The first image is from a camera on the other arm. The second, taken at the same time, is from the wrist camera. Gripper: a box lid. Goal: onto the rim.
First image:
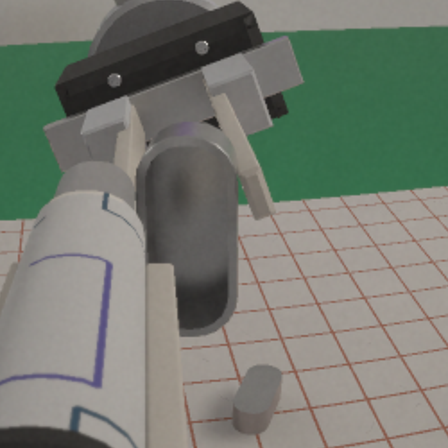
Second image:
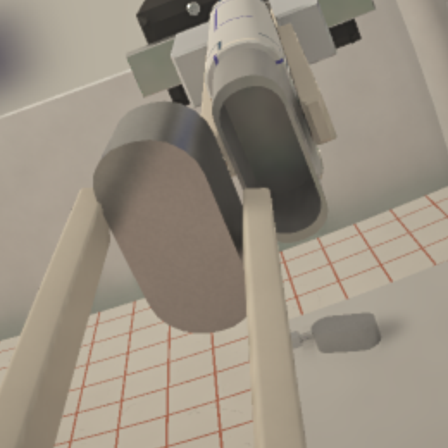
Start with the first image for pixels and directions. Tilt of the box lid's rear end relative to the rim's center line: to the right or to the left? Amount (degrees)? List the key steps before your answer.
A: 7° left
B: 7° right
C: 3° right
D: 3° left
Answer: Leading end at (187, 241)
10 mm back along its center line: (190, 226)
If it were straight, that would be at (184, 223)
The difference has a component of 5.4 px to the right
At about 4.44 px/mm, that's 5.4 / 4.44 = 1.2 mm
Its rear end leans asin(1.2 / 10) = 7° that way, so its leading end points to the left
So: B
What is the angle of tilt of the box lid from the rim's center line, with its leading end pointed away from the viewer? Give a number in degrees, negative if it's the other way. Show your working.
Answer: Leading end at (187, 241)
10 mm back along its center line: (190, 226)
If it were straight, that would be at (184, 223)
The difference has a component of 2.8 px away from the viewer
At about 4.11 px/mm, that's 2.8 / 4.11 = 0.7 mm
Its rear end leans asin(0.7 / 10) = 4° that way, so its leading end points toward the viewer
So: -4
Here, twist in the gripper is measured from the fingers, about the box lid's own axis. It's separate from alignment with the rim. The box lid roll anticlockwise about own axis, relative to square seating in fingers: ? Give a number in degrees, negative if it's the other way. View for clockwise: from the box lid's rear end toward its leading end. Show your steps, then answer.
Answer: Across its leading end, its midline runs from (137, 241) to (237, 241)
Square in the fingers, that would run from (140, 256) to (235, 225)
So it's rolled about 19° anticlockwise
So: 19
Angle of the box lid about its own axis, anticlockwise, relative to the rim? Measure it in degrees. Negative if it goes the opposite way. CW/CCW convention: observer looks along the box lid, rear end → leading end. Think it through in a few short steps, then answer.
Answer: Across its leading end, its midline runs from (137, 241) to (237, 241)
Matched to the rim, that would run from (137, 239) to (237, 243)
So it's rolled about 2° clockwise
So: -2
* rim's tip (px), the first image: (97, 253)
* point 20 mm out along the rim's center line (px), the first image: (102, 218)
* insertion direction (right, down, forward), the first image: [0.00, 0.22, -0.97]
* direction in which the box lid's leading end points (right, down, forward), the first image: [-0.12, 0.15, -0.98]
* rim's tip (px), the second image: (271, 163)
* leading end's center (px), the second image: (186, 198)
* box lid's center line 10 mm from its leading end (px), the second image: (180, 225)
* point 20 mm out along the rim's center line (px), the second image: (278, 204)
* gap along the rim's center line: 4.5 mm
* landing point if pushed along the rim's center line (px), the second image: (187, 189)
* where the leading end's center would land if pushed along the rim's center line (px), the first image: (188, 249)
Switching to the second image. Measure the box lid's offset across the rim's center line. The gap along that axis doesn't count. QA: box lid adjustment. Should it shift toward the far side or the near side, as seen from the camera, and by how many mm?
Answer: Near side, 5.8 mm
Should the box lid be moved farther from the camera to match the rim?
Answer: No
